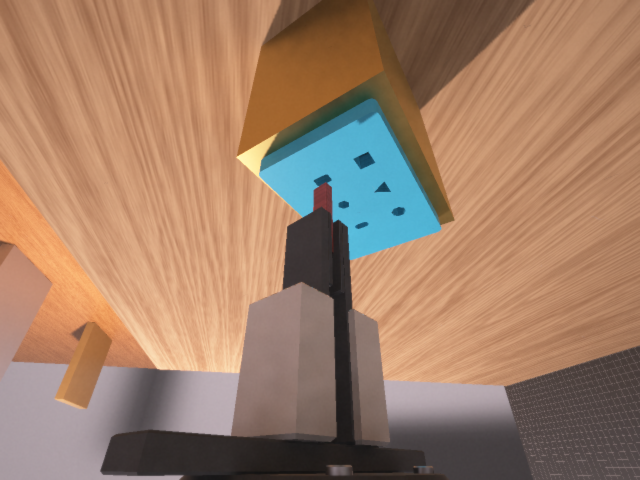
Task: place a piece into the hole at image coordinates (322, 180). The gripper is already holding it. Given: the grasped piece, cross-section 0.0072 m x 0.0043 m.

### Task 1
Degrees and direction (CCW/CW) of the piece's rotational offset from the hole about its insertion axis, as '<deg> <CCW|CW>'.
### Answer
8 CCW

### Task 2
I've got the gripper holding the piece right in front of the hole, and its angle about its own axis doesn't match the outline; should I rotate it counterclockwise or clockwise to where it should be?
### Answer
Rotate it 8° clockwise.

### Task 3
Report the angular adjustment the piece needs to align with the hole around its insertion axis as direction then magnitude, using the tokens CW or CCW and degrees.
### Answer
CW 8

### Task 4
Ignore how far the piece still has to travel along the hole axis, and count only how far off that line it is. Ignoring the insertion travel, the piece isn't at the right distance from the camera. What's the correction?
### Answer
Move it farther from the camera.
